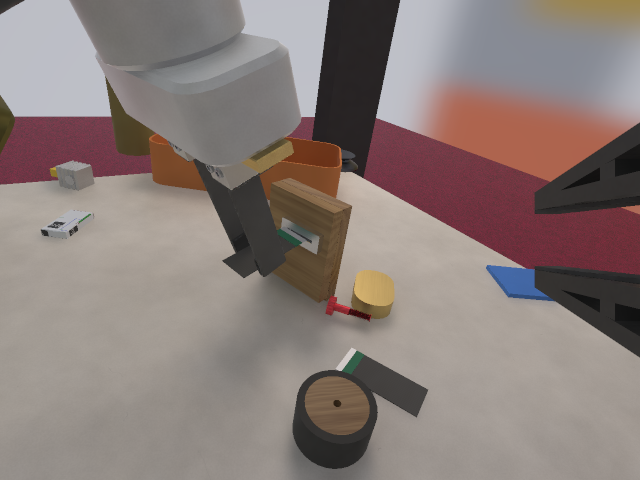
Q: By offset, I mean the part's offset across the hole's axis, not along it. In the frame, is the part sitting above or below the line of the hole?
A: Above
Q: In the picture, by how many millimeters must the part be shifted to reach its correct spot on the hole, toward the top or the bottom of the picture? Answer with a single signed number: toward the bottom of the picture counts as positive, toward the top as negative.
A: +2.6 mm
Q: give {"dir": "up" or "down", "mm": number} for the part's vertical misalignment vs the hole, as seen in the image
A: {"dir": "up", "mm": 2.6}
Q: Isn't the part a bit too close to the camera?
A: No
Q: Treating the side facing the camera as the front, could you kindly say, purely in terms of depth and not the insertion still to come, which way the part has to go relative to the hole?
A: Toward the front
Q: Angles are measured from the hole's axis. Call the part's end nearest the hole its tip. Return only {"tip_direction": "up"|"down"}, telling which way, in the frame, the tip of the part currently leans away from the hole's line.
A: {"tip_direction": "up"}
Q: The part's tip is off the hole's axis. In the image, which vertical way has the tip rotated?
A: Up
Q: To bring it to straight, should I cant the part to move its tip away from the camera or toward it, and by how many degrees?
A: Tip away from the camera, 8°
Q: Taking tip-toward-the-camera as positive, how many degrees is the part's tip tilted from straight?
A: 8 degrees
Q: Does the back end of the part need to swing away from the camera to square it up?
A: No
